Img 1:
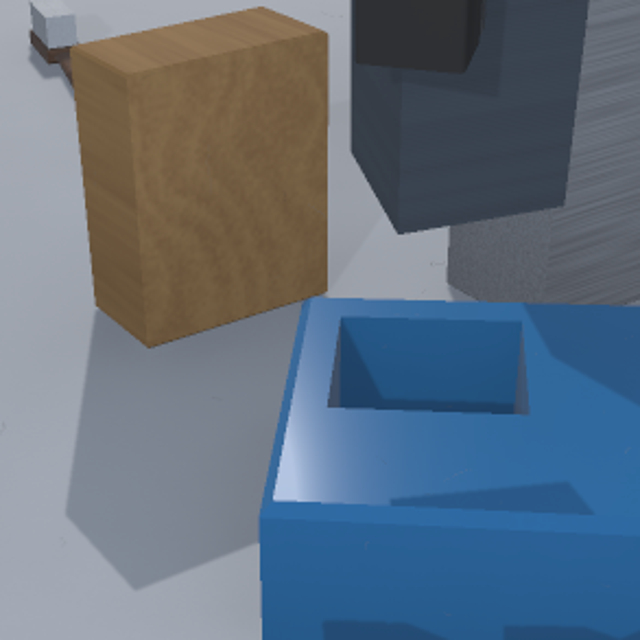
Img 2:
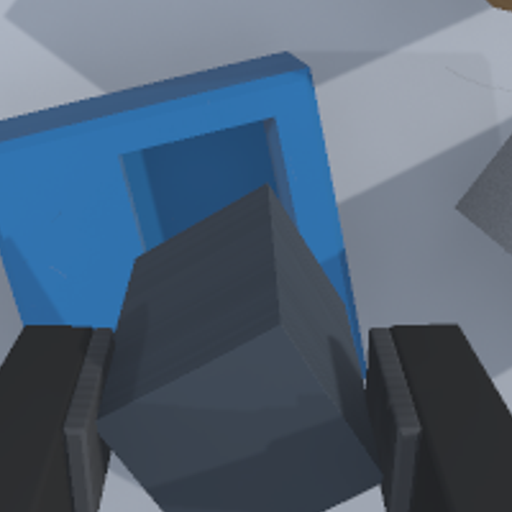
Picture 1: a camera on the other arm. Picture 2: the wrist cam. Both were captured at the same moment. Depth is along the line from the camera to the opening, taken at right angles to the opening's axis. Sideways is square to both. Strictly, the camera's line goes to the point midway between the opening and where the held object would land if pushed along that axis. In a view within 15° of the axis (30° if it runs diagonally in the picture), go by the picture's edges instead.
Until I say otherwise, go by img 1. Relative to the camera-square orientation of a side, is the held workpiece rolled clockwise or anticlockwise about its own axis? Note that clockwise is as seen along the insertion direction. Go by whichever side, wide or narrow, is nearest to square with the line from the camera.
anticlockwise
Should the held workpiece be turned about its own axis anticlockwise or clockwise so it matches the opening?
clockwise
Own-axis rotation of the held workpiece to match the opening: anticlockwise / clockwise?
clockwise
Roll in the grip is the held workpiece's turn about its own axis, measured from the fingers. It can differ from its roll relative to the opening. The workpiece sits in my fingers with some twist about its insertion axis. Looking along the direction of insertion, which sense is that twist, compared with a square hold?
Counterclockwise
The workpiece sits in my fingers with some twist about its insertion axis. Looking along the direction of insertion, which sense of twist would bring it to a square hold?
Clockwise
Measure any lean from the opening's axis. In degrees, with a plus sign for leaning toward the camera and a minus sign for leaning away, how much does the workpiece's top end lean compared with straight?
+9°
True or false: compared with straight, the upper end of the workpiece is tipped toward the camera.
True
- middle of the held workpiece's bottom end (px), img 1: [453, 177]
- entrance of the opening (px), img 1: [429, 362]
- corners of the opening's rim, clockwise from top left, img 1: [340, 316], [522, 321], [529, 415], [326, 407]
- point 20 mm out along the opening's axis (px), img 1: [435, 239]
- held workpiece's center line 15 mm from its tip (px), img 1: [459, 76]
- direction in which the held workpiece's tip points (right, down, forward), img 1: [0.06, 0.73, 0.68]
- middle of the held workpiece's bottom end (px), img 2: [241, 282]
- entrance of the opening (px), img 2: [214, 210]
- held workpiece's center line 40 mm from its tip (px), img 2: [241, 427]
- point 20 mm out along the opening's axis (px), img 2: [229, 248]
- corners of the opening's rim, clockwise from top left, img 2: [117, 155], [275, 116], [305, 262], [156, 300]
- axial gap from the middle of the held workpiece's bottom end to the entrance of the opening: 29.3 mm
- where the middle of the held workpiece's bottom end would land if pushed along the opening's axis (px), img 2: [216, 220]
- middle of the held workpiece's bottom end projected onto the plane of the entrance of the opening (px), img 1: [442, 363]
